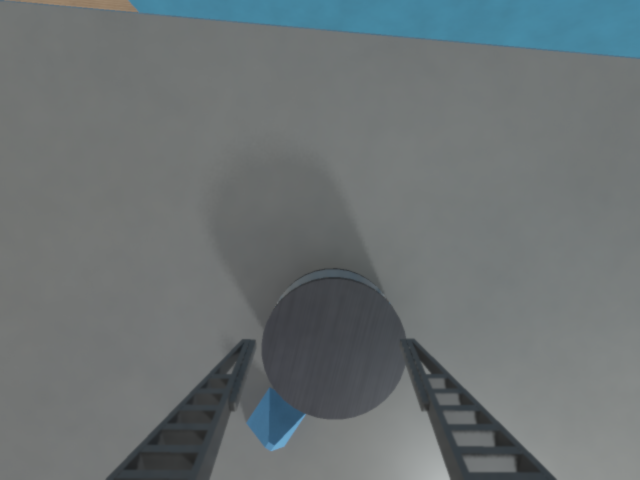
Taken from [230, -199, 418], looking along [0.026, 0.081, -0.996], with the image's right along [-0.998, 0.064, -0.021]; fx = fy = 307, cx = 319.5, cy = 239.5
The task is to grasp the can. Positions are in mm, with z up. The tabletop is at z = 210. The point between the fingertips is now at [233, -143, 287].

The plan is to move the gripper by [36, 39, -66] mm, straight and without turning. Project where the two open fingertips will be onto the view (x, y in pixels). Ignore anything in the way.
[230, 361] and [323, 361]

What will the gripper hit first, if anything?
The can

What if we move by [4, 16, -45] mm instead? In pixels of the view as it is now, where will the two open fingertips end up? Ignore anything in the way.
[269, 337] and [376, 337]

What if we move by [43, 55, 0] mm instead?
[174, 463] and [310, 463]

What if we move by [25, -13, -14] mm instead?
[208, 309] and [338, 308]

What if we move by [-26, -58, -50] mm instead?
[311, 209] and [419, 208]

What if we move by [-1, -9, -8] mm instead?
[260, 317] and [396, 317]

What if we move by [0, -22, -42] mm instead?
[269, 275] and [380, 275]

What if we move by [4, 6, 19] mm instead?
[236, 379] and [401, 379]

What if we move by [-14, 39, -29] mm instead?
[300, 387] and [416, 387]
